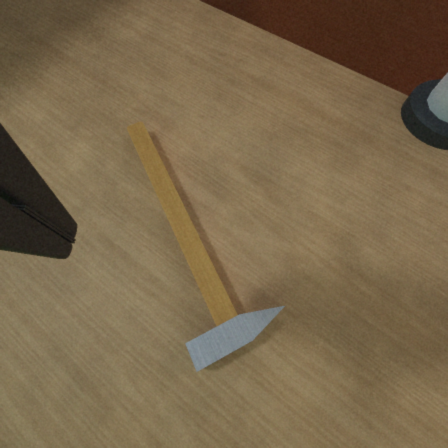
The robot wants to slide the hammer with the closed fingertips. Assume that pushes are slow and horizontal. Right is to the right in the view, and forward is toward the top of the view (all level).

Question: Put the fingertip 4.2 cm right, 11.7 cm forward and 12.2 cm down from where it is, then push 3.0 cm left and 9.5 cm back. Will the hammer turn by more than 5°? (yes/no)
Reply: yes
